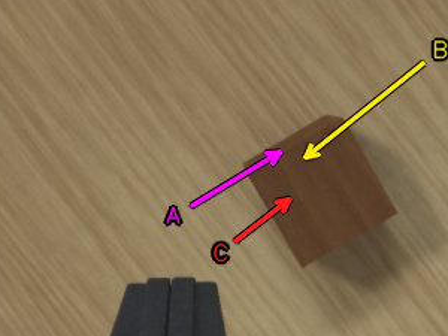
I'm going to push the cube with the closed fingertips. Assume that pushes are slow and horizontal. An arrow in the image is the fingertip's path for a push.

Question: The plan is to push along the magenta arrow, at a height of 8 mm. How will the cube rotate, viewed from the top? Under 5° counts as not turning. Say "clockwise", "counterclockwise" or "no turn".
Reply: clockwise

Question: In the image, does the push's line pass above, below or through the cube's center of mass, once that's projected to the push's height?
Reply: Above it

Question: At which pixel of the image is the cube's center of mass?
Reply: (314, 186)

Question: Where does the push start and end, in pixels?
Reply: From (192, 205) to (279, 152)
